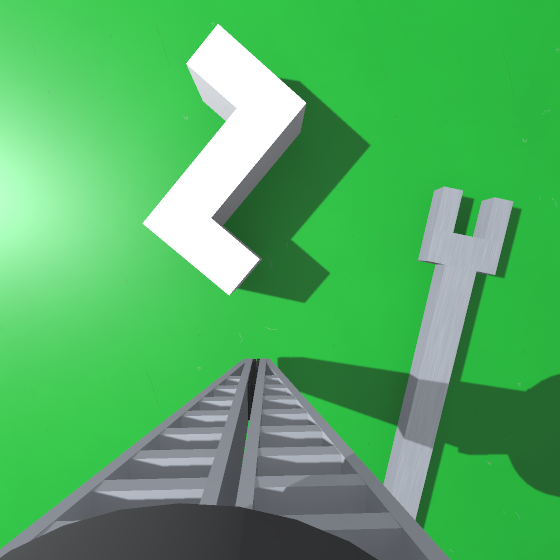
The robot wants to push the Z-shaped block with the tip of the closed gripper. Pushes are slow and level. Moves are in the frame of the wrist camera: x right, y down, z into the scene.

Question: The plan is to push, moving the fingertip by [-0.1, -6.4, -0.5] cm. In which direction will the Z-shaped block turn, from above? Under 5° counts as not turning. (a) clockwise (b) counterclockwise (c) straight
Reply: c

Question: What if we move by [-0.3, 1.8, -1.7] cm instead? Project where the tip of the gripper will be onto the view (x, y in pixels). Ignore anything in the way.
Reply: [246, 422]

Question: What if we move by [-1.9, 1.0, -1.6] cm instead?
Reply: [213, 406]

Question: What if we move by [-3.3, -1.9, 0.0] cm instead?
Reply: [192, 336]

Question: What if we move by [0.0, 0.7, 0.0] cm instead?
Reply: [256, 386]
